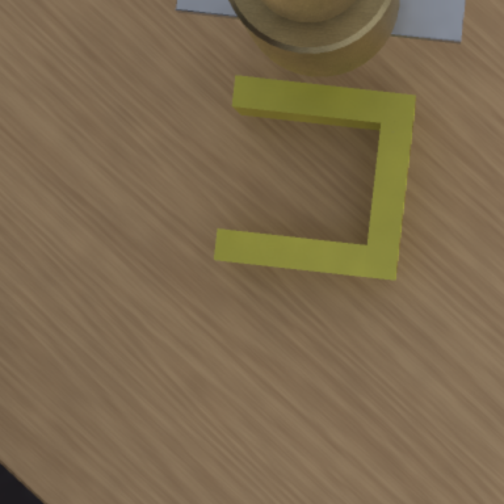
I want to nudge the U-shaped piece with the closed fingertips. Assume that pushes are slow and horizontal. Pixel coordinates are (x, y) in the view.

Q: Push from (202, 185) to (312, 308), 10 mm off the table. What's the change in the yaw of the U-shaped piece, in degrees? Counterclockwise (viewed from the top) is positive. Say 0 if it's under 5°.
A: 41
